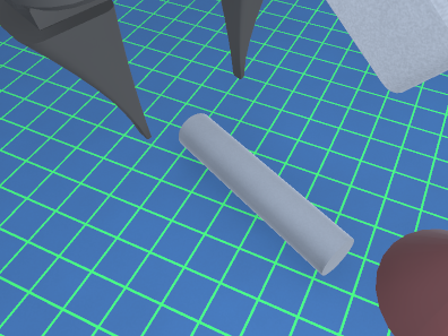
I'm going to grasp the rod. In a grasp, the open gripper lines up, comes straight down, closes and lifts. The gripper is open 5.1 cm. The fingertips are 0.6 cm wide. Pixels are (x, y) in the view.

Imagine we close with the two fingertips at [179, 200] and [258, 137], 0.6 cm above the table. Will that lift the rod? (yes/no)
yes
